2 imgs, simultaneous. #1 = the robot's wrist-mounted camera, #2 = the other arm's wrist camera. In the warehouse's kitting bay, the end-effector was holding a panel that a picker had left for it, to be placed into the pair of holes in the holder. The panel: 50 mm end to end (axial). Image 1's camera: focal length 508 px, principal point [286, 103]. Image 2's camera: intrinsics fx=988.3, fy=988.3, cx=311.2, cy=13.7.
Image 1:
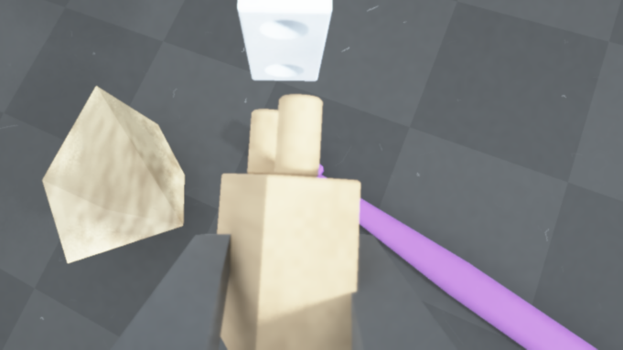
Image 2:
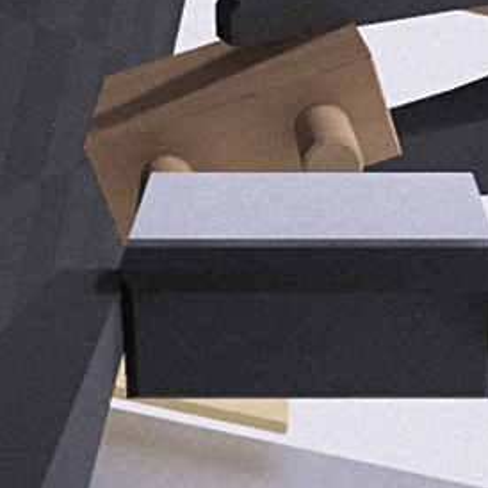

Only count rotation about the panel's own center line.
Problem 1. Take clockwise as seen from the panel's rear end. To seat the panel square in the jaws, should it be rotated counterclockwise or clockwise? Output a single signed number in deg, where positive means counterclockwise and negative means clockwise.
17
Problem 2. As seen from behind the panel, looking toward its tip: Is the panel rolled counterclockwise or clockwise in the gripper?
Clockwise
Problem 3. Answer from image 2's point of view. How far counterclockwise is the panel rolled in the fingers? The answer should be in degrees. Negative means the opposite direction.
17
